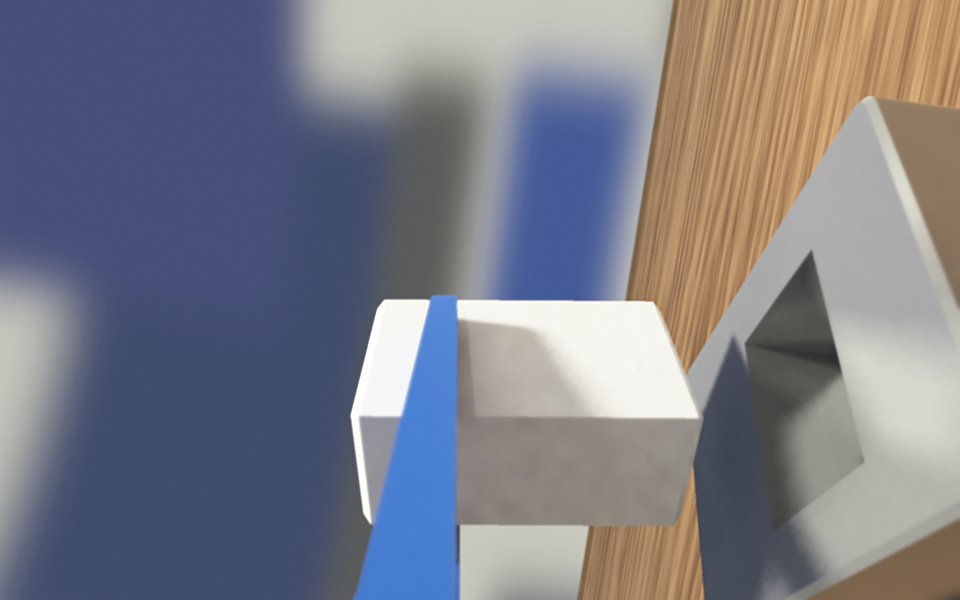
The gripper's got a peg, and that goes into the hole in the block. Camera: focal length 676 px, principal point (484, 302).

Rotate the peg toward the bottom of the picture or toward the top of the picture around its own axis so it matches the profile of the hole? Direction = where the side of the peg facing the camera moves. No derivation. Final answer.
Down
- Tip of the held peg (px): (669, 407)
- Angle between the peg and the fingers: 90°
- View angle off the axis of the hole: 65°
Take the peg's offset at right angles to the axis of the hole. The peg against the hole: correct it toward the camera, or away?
toward the camera
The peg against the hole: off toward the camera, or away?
away
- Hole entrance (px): (792, 390)
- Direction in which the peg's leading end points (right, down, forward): [1.00, 0.01, 0.00]
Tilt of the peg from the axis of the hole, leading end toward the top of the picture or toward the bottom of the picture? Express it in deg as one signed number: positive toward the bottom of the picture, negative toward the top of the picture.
-7
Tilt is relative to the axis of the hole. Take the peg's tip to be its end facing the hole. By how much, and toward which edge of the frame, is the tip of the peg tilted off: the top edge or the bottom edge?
7° toward the top edge
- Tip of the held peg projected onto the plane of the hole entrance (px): (738, 416)
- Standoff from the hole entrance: 11.7 mm
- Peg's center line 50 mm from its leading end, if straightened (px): (374, 367)
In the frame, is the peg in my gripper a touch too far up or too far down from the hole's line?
down
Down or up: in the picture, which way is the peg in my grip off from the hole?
down
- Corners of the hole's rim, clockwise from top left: (811, 248), (864, 462), (772, 532), (744, 343)
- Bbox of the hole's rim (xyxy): [744, 248, 864, 532]
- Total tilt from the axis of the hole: 7°
